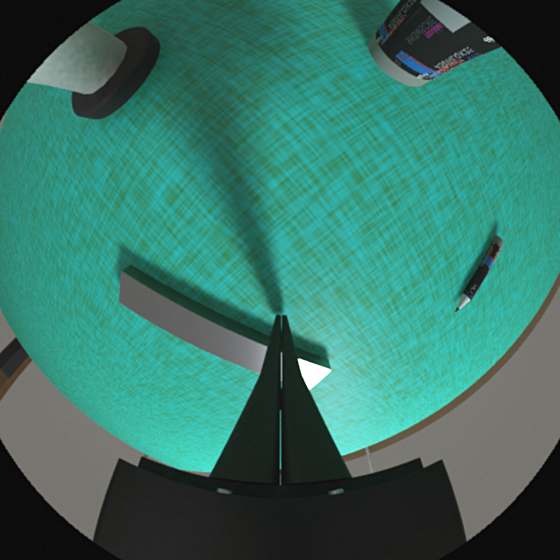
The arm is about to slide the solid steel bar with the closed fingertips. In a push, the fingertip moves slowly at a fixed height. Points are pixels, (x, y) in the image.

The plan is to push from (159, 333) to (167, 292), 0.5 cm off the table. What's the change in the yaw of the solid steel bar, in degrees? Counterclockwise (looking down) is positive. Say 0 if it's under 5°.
-20
